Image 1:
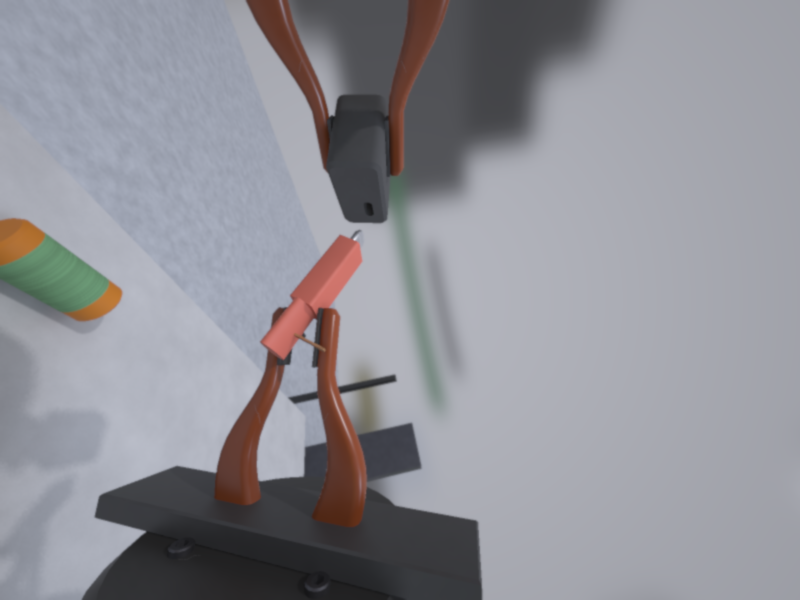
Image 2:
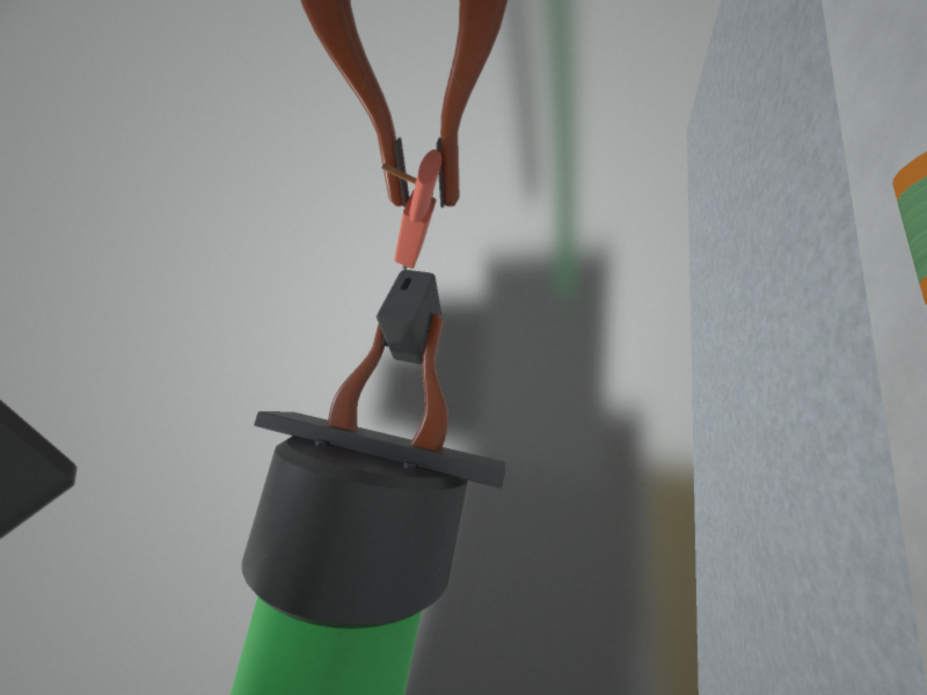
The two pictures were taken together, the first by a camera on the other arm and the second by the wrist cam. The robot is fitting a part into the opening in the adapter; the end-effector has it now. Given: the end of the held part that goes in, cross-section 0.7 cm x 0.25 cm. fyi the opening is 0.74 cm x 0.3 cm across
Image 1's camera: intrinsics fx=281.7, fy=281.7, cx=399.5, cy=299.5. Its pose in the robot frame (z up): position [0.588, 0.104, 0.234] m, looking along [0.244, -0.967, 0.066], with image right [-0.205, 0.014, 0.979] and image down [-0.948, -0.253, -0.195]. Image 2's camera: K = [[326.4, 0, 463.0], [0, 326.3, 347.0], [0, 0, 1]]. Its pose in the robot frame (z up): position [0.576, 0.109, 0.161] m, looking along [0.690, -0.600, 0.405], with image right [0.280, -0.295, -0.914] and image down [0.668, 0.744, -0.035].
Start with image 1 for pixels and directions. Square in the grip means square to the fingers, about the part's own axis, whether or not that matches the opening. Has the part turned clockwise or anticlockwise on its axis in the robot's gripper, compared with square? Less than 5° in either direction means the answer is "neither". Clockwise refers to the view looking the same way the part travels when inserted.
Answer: Clockwise
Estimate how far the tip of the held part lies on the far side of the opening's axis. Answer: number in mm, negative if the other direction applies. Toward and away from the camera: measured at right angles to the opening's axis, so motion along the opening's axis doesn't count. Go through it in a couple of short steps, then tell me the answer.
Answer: Image 1: tip at [361, 235], opening at [368, 209]
Image 2: tip at [405, 263], opening at [406, 283]
Let g be the gap along the axis, d the offset away from image 1's camera, and s the offset to the right in image 1
s ≈ -1.5 mm
In image 1 it looks 8.5 mm out along the axis: 0.81 g + 0.58 d + 0.01 s = 8.5
In image 2 it looks 1.9 mm across the axis (right is positive): 0.67 d - 0.74 s = 1.9
Solving: g = 9.7 mm, d = 1.2 mm
Answer: 1.2
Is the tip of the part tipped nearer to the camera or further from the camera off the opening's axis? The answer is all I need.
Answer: Further
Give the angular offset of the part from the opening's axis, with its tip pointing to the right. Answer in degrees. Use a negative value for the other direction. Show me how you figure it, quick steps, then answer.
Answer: Tip at [361, 235]
30 mm back along its center line: [306, 306]
If it were straight, that would be at [352, 324]
The difference has a component of 46.5 px to the left
At about 3.53 px/mm, that's 46.5 / 3.53 = 13.2 mm
Its tail end leans asin(13.2 / 30) = 26° that way, so its tip points to the right
Answer: 26
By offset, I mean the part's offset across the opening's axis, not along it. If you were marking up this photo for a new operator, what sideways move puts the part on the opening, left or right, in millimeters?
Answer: Right, 1.5 mm
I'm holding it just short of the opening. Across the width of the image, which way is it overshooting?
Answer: To the left.
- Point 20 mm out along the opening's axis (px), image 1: [363, 262]
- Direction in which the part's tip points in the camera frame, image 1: [0.46, -0.77, 0.44]
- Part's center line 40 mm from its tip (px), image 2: [426, 181]
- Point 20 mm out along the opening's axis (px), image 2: [394, 241]
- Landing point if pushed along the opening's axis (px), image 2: [410, 283]
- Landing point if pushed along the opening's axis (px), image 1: [364, 210]
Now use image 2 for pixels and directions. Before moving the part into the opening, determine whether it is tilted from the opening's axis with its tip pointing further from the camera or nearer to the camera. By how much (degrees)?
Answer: Further, 22°
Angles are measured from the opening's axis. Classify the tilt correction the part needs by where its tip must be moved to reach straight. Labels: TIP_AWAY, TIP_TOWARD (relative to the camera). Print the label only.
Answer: TIP_TOWARD
